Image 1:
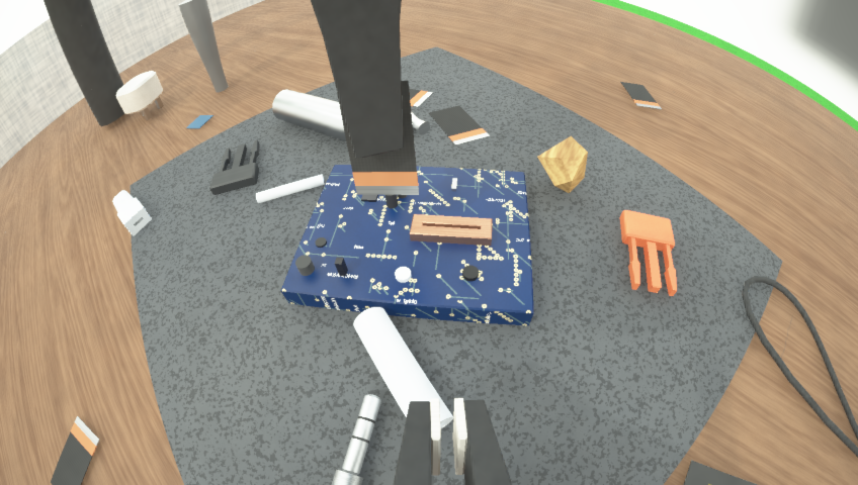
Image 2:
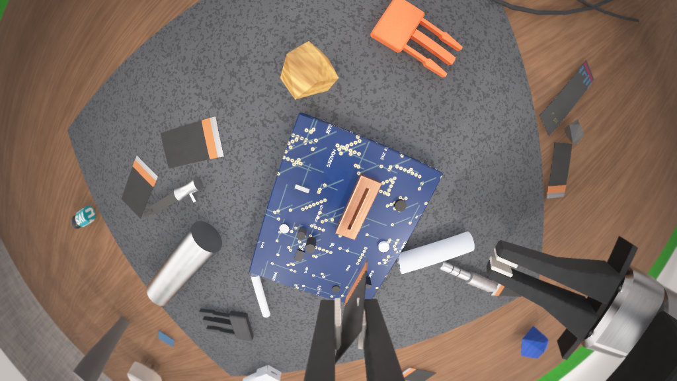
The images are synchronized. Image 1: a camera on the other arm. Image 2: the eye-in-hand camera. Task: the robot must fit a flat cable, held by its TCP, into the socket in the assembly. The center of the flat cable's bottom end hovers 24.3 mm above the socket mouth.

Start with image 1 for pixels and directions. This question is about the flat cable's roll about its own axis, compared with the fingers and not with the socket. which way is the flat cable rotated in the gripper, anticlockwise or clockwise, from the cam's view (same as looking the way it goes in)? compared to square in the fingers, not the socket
clockwise

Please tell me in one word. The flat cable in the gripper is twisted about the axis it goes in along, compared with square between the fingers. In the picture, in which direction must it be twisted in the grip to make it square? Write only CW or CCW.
CCW

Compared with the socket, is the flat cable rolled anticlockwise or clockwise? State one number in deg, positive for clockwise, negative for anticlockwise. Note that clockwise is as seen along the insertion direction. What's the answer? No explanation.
-1

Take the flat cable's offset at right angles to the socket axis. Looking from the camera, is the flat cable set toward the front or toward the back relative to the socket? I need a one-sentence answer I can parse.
It is set toward the front.

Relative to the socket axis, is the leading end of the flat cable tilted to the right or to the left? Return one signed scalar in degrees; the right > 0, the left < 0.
0

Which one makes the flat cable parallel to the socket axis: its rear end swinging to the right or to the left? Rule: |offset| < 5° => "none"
none

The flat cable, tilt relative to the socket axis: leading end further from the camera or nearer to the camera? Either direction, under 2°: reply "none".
Nearer
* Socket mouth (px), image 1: [451, 225]
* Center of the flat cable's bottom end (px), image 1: [387, 194]
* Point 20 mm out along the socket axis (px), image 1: [451, 191]
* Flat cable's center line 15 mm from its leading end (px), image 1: [382, 159]
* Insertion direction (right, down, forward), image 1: [0.05, 0.64, 0.77]
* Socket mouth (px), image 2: [358, 209]
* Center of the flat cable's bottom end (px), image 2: [356, 276]
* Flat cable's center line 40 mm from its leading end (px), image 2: [347, 340]
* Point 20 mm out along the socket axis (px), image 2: [361, 227]
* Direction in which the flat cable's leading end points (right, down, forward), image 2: [0.14, -0.31, 0.94]
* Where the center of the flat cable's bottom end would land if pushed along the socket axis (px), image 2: [353, 249]
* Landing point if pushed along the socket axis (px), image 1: [394, 235]

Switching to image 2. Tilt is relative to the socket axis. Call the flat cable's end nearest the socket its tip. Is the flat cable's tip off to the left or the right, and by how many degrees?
The right, 8°
